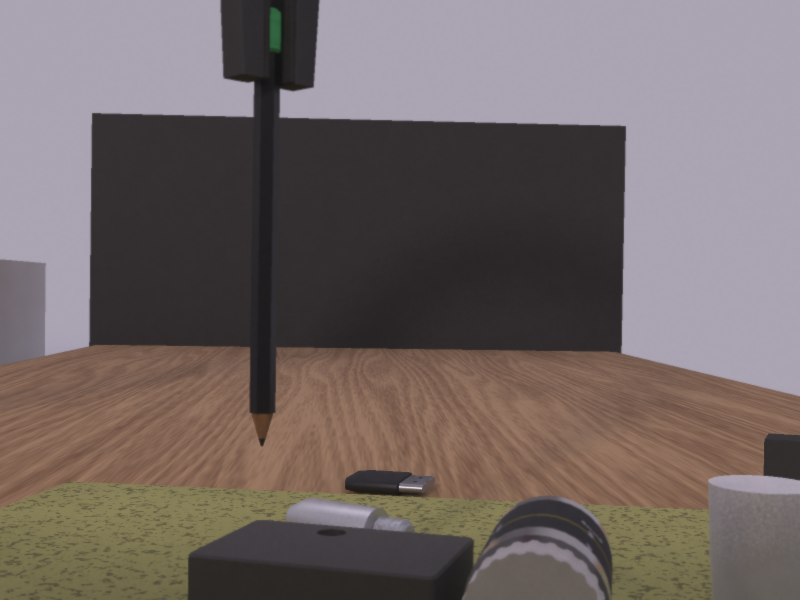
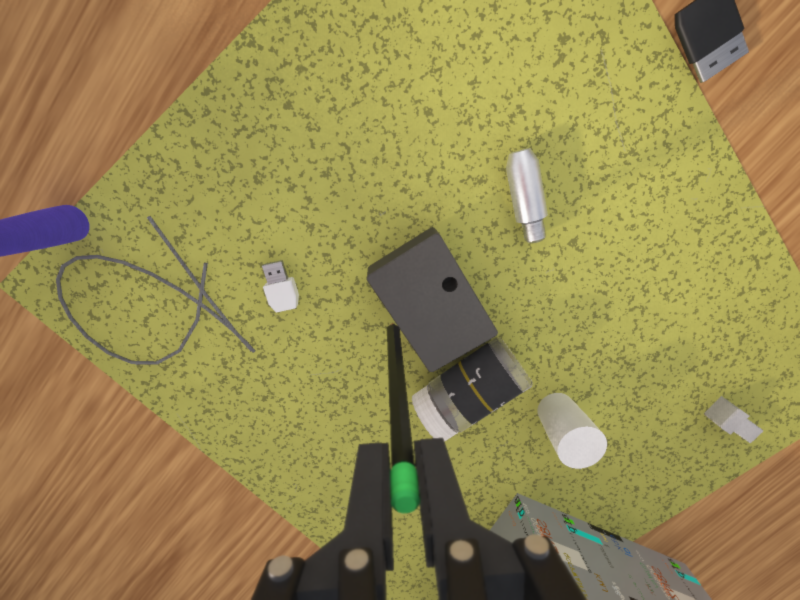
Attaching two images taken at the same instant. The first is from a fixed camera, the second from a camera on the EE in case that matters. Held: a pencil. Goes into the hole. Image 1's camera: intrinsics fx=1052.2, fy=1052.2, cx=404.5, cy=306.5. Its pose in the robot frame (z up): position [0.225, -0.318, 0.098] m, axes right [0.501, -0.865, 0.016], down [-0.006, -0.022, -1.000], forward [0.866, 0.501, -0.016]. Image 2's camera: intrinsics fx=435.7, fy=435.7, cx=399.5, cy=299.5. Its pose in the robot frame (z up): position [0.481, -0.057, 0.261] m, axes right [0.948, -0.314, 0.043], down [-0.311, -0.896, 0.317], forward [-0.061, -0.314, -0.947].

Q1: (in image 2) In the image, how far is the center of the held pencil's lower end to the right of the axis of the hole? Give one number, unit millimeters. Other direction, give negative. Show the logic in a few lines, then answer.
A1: Leading end at [392, 323], hole at [449, 284]
Gap along the axis ≈ 31.1 mm
Pushed straight in, it lands at [391, 303]
Its miss has a component of 61.6 px left
Scale that way ≈ 1.73 px/mm
Offset = 61.6 / 1.73 = 35.6 mm
So: -35.6

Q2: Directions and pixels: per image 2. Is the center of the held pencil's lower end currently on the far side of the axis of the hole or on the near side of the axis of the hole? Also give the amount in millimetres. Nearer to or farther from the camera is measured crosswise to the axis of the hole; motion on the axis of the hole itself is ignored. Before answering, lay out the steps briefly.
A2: Image 2: leading end at [392, 323], hole at [449, 284]
Image 1: leading end at [261, 446], hole at [331, 532]
Let g be the gap along the axis, d the offset away from image 2's camera, and s the offset to the right in image 2
s ≈ -35.5 mm
In image 2 it looks 3.9 mm out along the axis: 0.32 g + 0.92 d + 0.21 s = 3.9
In image 1 it looks 23.7 mm out along the axis: 0.97 g - 0.13 d + 0.18 s = 23.7
Solving: g = 31.2 mm, d = 1.5 mm
So: Far side, 1.5 mm
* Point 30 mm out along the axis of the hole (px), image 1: [333, 436]
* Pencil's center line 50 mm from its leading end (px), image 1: [264, 267]
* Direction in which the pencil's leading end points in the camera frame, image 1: [-0.02, 1.00, 0.02]
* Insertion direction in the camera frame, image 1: [-0.02, 1.00, 0.02]
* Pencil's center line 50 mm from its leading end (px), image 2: [395, 368]
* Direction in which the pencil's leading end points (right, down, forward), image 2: [-0.04, -0.32, 0.95]
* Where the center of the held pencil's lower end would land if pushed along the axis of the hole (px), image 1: [260, 556]

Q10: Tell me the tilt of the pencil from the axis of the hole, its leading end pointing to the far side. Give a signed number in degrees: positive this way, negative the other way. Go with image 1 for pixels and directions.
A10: 0
